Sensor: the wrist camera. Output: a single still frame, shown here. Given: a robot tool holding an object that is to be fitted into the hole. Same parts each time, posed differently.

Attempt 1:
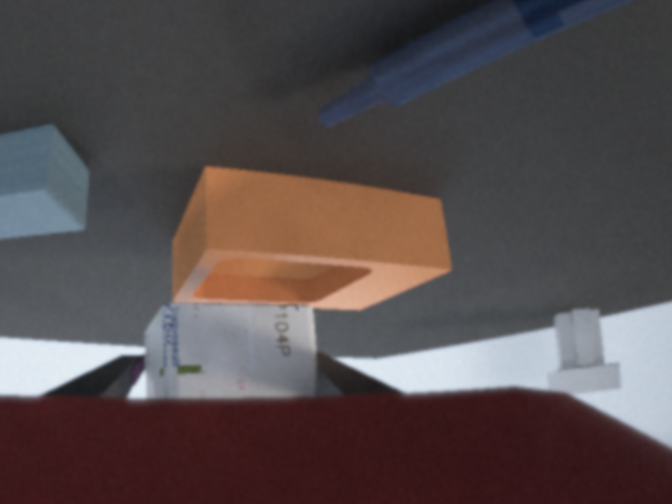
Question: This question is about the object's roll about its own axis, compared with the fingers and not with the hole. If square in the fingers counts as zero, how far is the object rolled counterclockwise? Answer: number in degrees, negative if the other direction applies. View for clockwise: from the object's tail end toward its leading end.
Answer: -16
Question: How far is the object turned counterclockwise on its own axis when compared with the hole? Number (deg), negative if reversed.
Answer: -2
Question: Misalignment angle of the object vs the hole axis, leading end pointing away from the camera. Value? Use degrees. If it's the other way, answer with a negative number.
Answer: 0
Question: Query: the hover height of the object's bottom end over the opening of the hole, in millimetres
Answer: 11.8 mm

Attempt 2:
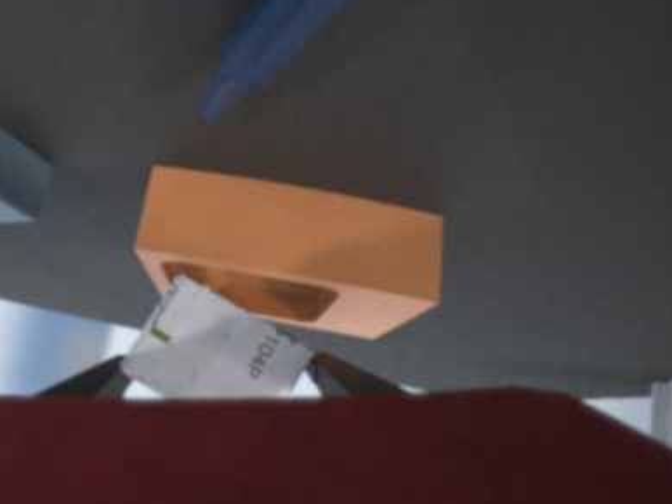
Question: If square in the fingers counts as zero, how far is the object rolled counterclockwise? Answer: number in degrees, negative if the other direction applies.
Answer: 6
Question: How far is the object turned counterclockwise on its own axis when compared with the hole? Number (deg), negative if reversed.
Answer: 5
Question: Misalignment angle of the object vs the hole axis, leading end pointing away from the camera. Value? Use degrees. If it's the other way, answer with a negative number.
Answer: -1
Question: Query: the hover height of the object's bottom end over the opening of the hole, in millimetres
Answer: 7.9 mm

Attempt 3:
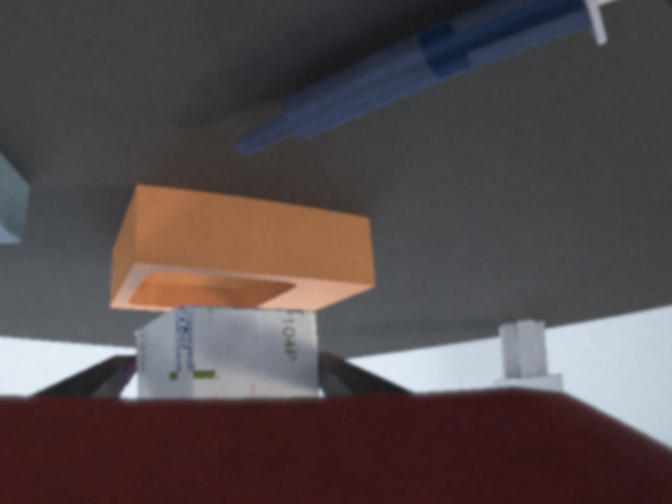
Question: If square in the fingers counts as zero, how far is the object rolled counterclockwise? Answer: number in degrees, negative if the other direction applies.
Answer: -26
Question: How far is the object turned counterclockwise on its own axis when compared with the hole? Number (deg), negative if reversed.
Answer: -7
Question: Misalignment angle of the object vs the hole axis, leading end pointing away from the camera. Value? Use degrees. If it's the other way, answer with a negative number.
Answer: -1
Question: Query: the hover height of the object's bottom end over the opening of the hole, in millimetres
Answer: 11.3 mm

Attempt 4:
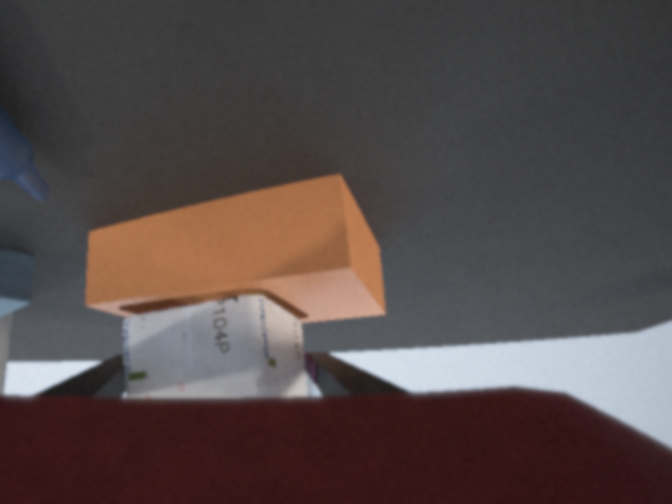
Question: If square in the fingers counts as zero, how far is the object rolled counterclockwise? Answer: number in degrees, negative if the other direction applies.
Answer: 24
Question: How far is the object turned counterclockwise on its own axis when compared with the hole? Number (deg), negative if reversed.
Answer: -2
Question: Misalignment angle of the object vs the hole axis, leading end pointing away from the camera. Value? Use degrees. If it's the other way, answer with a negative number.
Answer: 2
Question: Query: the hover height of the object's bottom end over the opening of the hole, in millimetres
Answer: 2.7 mm

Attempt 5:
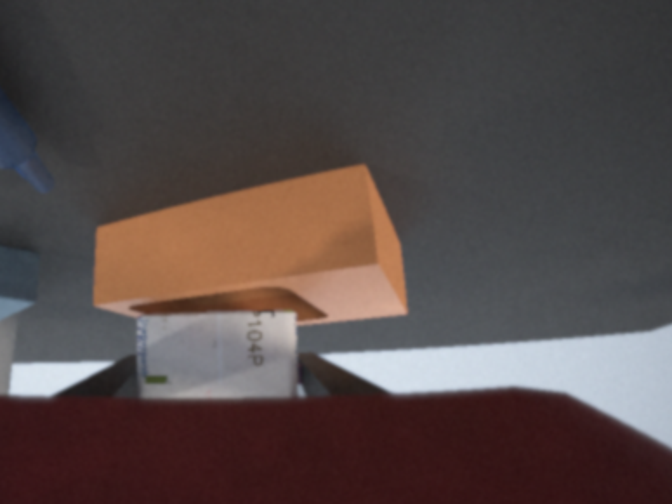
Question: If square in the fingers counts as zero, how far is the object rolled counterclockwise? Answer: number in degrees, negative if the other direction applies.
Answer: 4
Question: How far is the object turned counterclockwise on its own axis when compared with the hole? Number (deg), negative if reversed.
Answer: -23
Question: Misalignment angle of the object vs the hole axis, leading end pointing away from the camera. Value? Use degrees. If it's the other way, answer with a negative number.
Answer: -4
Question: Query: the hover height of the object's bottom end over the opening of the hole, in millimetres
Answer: 2.1 mm

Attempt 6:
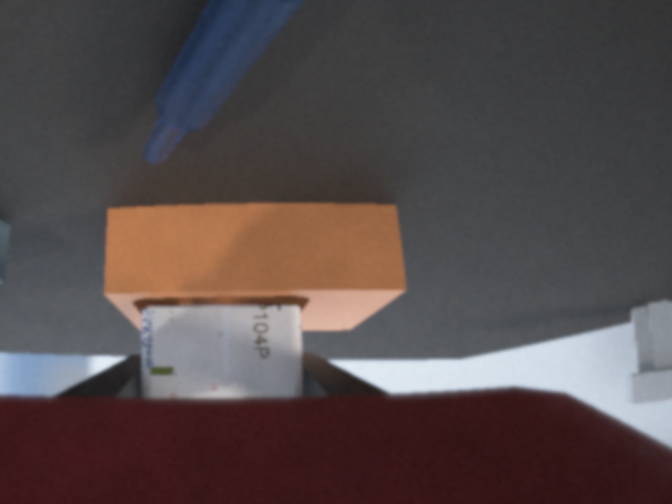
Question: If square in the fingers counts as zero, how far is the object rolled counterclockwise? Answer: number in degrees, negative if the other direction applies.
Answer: 0
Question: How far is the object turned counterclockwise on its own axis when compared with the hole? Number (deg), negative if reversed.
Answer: 0
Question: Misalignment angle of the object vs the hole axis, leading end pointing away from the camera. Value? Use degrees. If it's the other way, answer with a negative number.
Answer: 0
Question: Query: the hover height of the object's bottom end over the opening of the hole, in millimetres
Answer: 1.3 mm

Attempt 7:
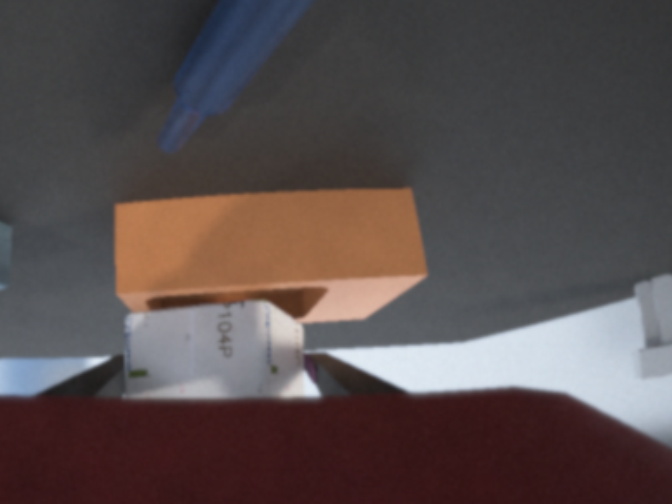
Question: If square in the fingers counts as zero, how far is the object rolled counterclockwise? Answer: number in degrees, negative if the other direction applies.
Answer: 22
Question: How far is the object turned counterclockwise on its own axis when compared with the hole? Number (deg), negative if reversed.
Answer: 22
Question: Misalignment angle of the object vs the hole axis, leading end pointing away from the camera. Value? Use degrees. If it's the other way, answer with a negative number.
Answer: 1
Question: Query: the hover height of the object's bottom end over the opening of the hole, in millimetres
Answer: 1.5 mm

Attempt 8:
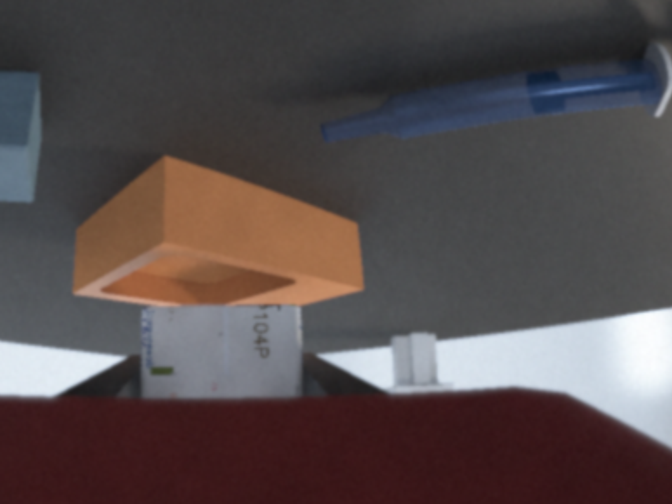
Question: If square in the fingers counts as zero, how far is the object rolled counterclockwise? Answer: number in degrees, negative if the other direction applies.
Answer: 0
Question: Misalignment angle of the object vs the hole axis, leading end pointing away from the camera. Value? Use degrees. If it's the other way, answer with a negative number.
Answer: 0
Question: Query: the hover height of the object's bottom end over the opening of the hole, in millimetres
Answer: 10.9 mm
